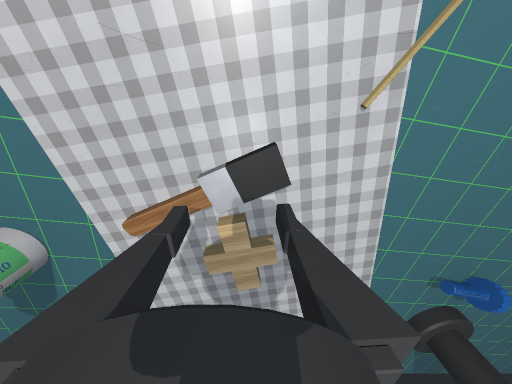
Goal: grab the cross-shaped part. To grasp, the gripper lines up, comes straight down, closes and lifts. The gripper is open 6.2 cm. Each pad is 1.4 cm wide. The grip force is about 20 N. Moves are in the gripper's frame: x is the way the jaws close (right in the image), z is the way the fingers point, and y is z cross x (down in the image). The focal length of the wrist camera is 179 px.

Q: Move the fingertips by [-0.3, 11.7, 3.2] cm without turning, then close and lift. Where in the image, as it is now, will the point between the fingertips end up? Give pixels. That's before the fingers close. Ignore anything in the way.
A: [237, 285]

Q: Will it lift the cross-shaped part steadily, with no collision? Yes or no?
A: Yes
